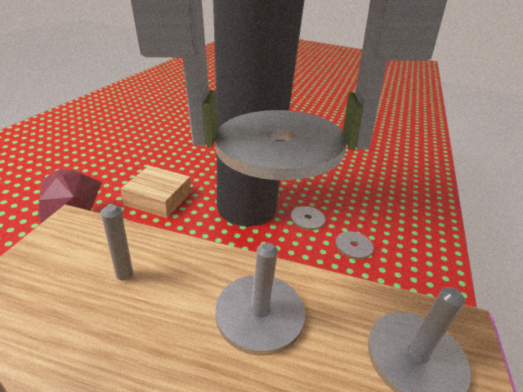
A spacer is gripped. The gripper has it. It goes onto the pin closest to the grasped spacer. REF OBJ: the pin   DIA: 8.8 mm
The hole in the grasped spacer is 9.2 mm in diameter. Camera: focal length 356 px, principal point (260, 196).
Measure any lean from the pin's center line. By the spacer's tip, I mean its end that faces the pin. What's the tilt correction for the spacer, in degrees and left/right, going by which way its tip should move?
4° left
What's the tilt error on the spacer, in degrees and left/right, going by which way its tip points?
4° right
